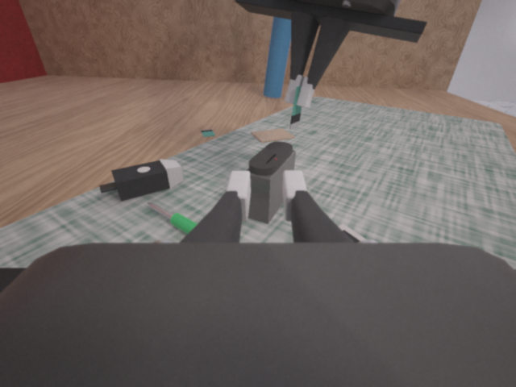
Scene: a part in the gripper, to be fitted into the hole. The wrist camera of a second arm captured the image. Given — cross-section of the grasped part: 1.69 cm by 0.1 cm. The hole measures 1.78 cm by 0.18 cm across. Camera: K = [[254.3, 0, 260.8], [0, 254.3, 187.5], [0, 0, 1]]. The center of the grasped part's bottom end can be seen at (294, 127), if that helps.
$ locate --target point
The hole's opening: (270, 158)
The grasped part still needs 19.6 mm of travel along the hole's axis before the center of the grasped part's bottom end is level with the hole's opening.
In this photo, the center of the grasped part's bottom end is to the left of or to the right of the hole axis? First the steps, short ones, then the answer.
Tip at (294, 127), hole at (270, 158)
Gap along the axis ≈ 19.6 mm
Pushed straight in, it lands at (291, 151)
Its miss has a component of 20.5 px to the right
Scale that way ≈ 1.3 px/mm
Offset = 20.5 / 1.3 = 15.8 mm
Answer: right
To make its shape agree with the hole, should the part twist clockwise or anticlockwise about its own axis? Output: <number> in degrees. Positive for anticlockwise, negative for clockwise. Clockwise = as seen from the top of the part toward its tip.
+4
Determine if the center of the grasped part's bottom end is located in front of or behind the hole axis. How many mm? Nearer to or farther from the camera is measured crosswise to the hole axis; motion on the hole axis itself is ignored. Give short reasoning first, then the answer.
Tip at (294, 127), hole at (270, 158)
Gap along the axis ≈ 19.6 mm
Pushed straight in, it lands at (291, 151)
Its miss has a component of 7.8 px away from the viewer
Scale that way ≈ 0.53 px/mm
Offset = 7.8 / 0.53 = 14.7 mm
Answer: 14.7 mm behind
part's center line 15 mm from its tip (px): (297, 107)
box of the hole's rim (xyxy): [264, 153, 276, 163]
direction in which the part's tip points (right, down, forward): [-0.11, 0.89, 0.45]
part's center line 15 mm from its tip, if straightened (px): (296, 107)
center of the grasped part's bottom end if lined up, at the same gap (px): (272, 133)
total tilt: 7°
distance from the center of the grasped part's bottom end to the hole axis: 21.6 mm
